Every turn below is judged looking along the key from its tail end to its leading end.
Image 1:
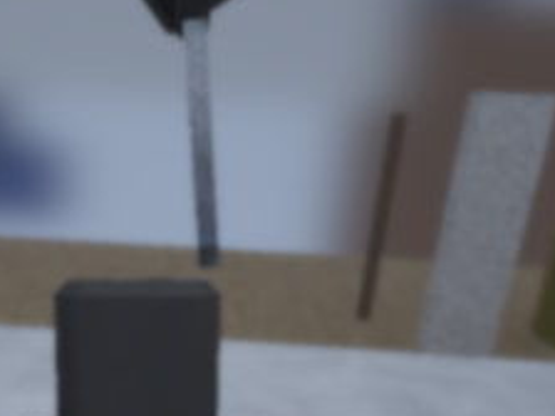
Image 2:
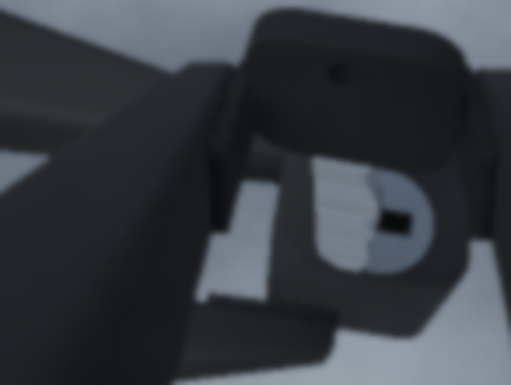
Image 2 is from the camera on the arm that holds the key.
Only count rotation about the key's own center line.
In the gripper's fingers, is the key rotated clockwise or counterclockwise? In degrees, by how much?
10° clockwise
